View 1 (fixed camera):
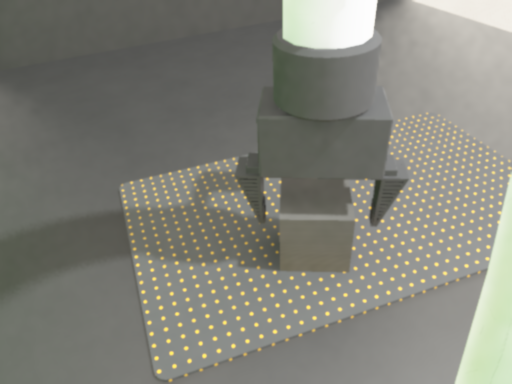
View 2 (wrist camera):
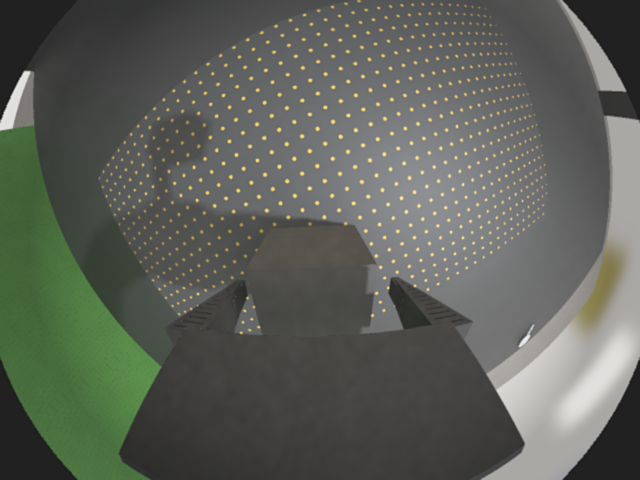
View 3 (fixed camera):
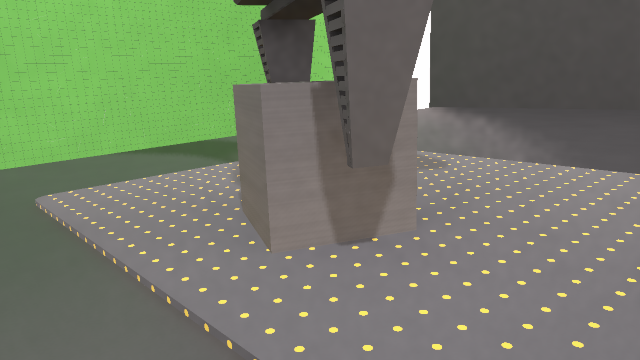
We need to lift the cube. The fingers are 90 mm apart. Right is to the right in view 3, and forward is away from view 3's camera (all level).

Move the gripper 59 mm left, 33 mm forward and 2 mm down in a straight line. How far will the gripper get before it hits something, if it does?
About 25 mm
